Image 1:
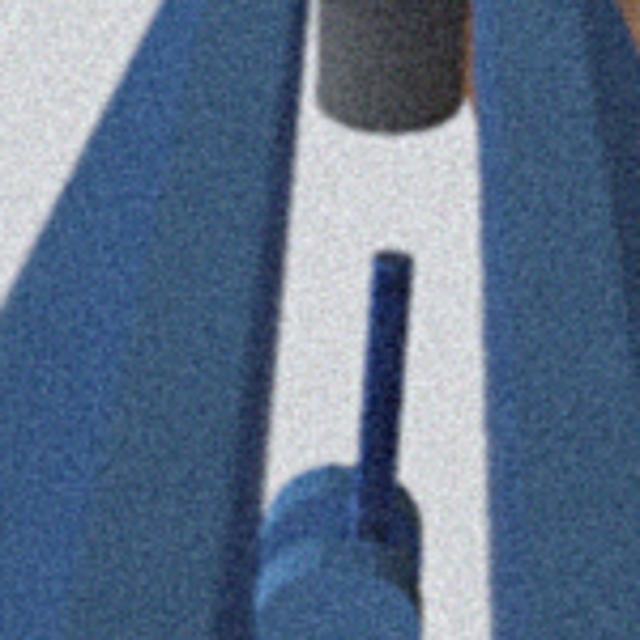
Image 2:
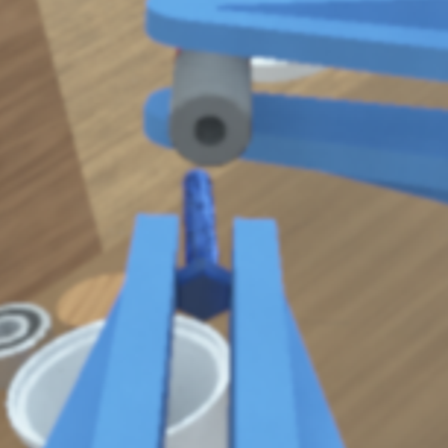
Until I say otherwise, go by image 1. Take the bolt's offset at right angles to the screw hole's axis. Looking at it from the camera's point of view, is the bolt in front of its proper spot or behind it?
behind
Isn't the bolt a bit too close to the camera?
No
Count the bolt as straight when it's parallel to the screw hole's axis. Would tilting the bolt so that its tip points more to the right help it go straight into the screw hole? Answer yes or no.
no
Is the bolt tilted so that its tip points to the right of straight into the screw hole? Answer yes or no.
yes
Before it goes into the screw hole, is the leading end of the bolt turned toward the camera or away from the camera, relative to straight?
away
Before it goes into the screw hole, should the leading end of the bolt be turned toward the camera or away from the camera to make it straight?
toward
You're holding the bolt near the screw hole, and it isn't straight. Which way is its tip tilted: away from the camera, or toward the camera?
away
